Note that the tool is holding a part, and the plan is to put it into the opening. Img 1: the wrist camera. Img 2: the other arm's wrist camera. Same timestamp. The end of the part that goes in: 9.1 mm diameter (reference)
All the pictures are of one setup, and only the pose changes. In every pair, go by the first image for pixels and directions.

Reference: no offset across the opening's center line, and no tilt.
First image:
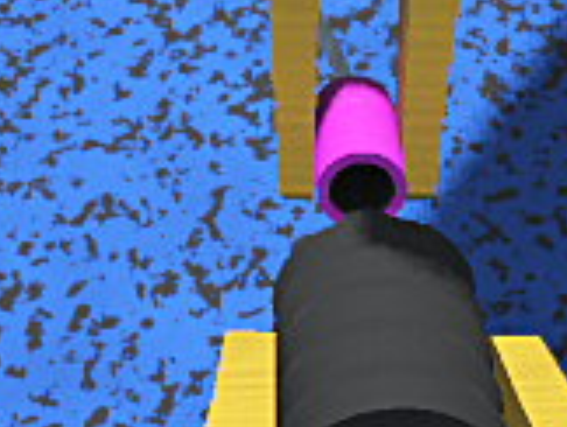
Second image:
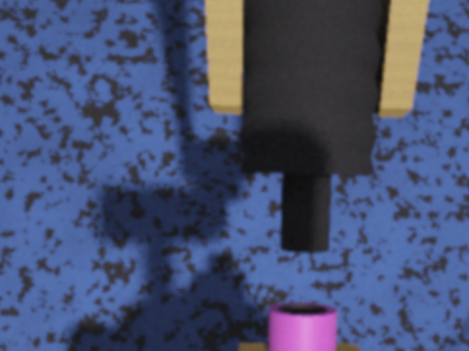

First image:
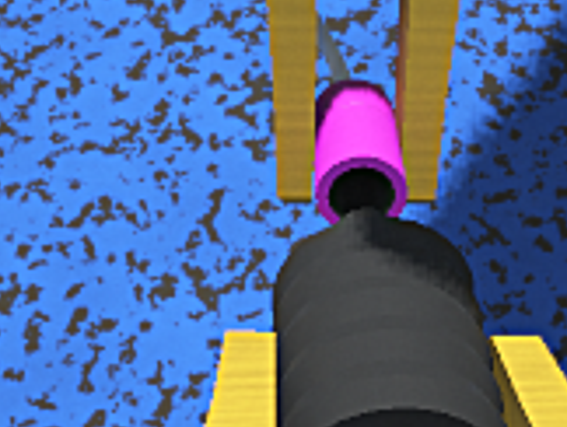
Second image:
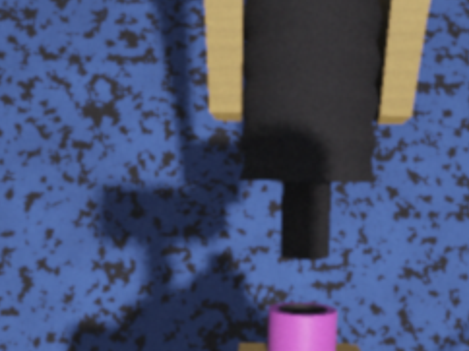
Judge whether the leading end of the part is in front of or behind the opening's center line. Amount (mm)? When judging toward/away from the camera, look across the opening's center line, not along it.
0 mm
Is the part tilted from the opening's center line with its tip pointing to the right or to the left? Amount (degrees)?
0 deg
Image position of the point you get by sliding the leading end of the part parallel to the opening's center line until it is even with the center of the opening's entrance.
[361, 195]
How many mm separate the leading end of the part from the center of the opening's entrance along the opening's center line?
10 mm

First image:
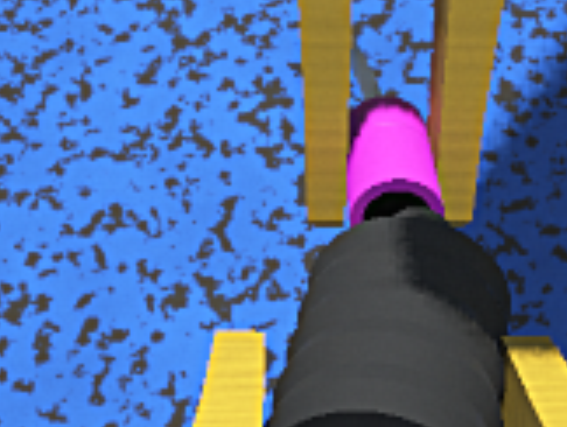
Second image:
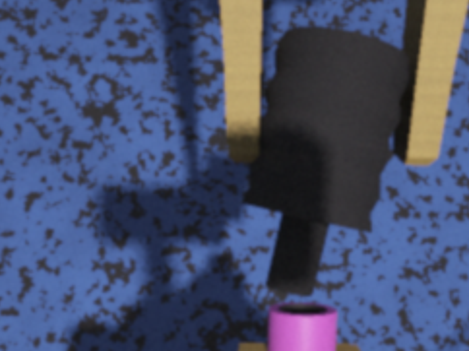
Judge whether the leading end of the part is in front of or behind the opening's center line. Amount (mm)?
behind, 1 mm
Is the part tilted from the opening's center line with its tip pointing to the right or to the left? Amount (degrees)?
right, 12 deg
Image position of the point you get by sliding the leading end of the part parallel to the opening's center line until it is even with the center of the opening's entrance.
[417, 220]
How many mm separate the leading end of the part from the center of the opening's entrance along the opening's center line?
3 mm

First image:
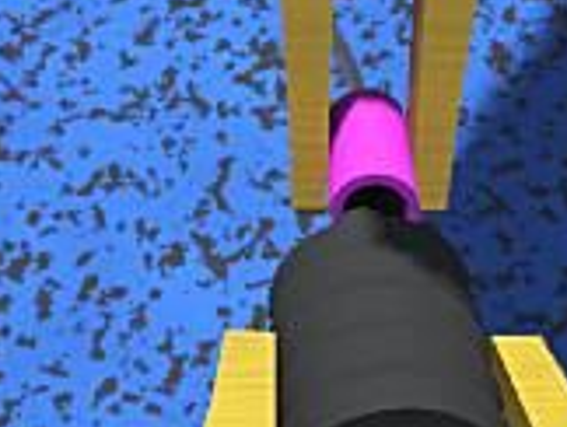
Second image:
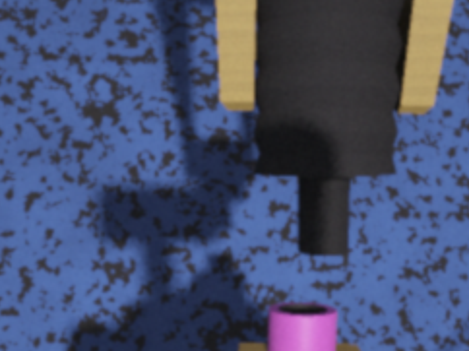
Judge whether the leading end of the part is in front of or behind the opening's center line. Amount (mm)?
in front, 5 mm
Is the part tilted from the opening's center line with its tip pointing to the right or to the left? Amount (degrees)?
left, 2 deg
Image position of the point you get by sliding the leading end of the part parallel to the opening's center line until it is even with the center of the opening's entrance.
[356, 186]
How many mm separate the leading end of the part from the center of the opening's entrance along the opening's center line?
11 mm
